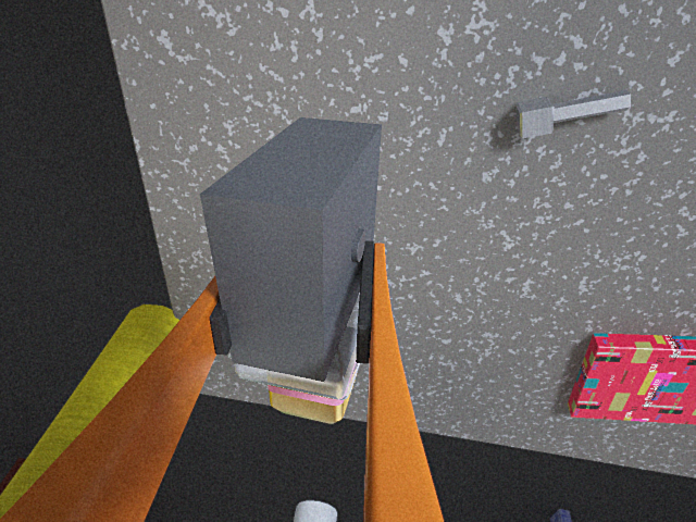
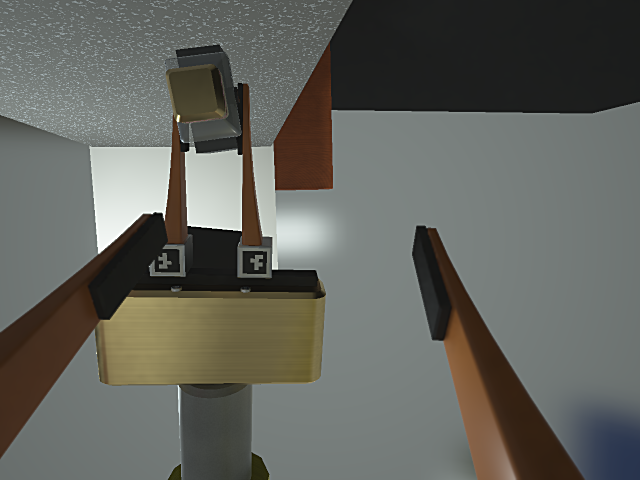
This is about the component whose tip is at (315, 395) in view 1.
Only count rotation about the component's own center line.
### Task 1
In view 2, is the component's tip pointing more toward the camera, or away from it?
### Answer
Toward
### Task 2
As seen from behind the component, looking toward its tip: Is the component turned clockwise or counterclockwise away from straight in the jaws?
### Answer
Clockwise
